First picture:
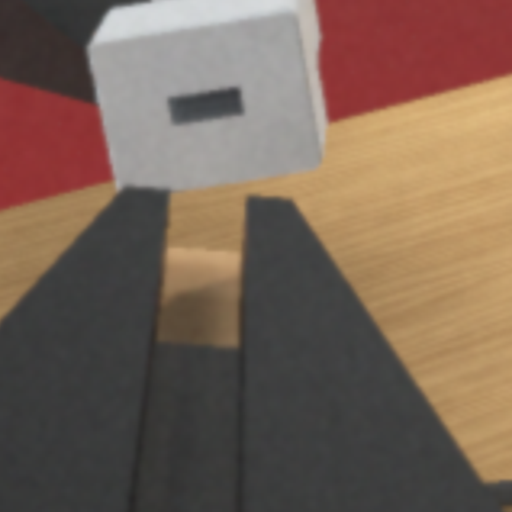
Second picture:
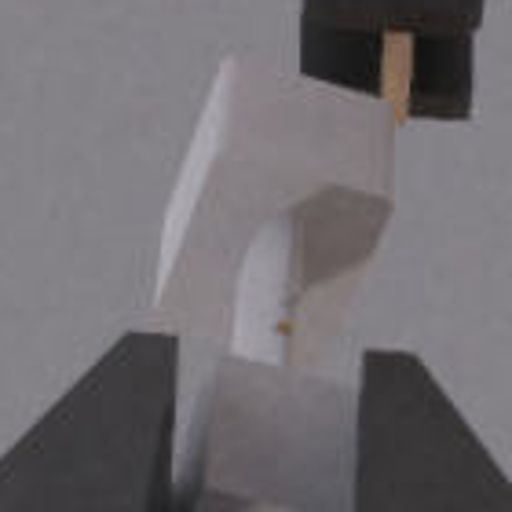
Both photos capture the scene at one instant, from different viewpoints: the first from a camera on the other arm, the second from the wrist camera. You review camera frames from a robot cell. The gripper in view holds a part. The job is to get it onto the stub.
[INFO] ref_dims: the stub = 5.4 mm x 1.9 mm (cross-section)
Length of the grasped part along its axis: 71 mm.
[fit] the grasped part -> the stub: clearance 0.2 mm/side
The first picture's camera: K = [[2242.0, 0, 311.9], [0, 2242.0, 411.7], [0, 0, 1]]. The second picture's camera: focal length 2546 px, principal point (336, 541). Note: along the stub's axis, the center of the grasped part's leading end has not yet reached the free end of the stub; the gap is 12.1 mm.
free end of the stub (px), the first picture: (203, 262)
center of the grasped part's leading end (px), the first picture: (206, 106)
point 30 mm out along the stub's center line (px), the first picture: (211, 155)
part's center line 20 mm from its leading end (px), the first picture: (224, 51)
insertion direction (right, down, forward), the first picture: [0.02, 0.37, -0.93]
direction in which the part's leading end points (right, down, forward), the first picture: [-0.03, 0.37, -0.93]
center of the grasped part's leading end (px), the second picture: (277, 164)
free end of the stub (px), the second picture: (396, 95)
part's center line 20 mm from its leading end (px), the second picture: (265, 336)
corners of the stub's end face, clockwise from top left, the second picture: (387, 64), (411, 66), (405, 126), (381, 124)
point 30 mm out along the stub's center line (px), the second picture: (393, 322)
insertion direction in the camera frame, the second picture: [0.02, -0.66, 0.75]
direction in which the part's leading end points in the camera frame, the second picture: [0.03, -0.70, 0.71]
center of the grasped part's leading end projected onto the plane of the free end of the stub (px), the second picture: (284, 79)
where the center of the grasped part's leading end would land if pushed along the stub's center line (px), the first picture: (202, 146)
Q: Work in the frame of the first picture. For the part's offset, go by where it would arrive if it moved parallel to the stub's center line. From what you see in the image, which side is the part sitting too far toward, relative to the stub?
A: The left
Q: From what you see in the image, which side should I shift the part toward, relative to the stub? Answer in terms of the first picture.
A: The right
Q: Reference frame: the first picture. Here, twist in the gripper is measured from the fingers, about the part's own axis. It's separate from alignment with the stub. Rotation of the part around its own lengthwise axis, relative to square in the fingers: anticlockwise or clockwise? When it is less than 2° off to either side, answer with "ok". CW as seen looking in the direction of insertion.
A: clockwise
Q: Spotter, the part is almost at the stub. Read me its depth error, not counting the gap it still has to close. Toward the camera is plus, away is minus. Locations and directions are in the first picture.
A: +8.9 mm
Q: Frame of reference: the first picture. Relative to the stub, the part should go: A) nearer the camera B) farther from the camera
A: B
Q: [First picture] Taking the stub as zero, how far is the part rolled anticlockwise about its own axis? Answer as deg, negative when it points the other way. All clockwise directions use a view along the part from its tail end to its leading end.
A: -15
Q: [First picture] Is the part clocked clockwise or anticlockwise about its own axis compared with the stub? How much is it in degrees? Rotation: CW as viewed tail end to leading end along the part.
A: 15° clockwise
